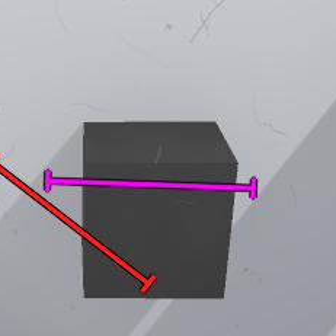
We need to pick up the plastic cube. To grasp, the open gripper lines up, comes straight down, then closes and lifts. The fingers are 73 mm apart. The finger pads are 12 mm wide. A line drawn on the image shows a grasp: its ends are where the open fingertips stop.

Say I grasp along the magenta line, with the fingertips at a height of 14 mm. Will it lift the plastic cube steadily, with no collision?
Yes.
